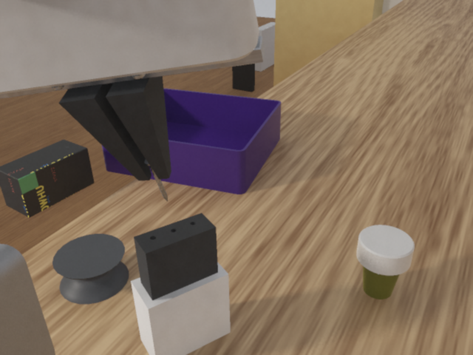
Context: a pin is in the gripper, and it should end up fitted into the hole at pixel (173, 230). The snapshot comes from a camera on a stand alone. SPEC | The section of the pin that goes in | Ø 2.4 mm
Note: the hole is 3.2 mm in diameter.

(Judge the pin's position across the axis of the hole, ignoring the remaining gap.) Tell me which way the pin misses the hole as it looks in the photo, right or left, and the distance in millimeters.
Left, 1 millimeter
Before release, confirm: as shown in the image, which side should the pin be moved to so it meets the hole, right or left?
Right
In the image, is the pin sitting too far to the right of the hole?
No
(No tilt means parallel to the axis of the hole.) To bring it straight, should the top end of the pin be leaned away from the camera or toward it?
Lean it 10 degrees away from the camera.
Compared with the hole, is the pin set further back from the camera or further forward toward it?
Further forward
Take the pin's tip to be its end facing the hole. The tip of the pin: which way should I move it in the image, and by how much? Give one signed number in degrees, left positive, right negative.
13°
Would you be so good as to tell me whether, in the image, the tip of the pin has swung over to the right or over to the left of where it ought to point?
It has swung 13° over to the right.
